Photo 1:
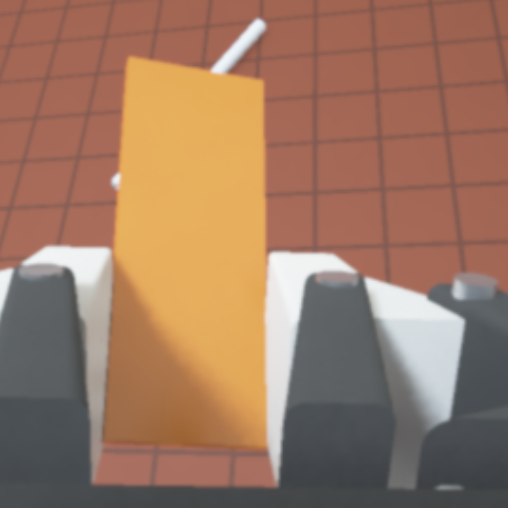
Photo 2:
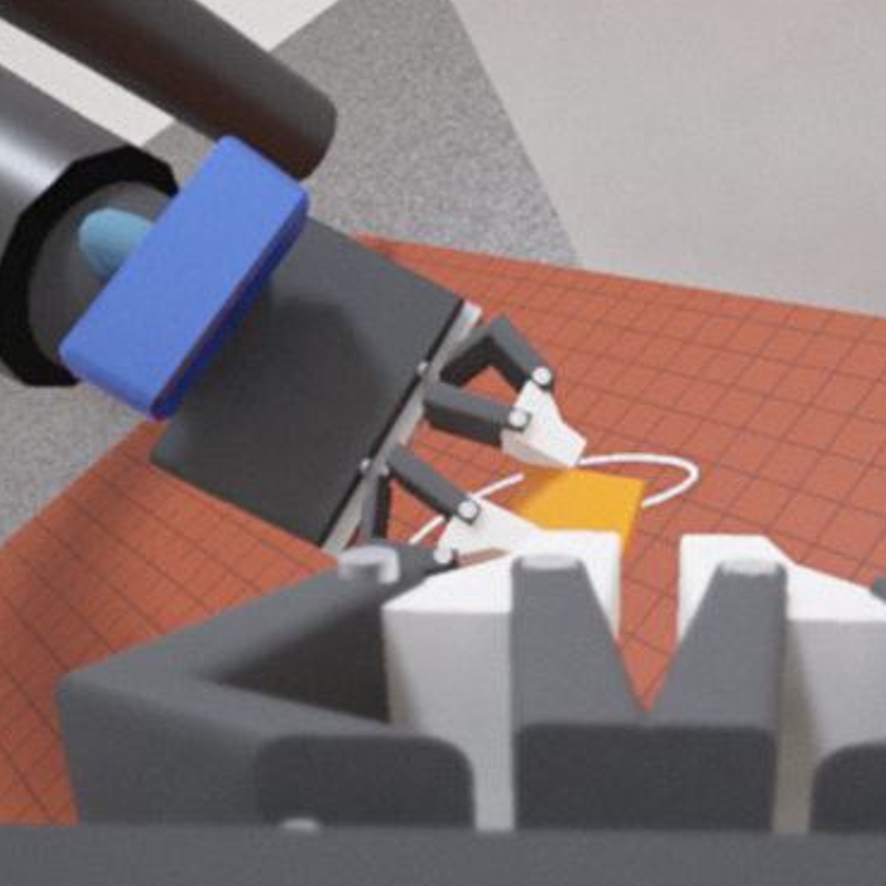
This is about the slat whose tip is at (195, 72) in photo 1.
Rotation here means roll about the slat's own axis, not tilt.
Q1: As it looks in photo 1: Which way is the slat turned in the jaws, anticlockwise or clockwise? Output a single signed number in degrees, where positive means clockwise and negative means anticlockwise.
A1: 13

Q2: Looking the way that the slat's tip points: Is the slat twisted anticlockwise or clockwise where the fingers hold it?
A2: Clockwise

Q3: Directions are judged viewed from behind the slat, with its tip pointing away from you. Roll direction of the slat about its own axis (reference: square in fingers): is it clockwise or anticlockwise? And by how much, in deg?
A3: Clockwise, 13°
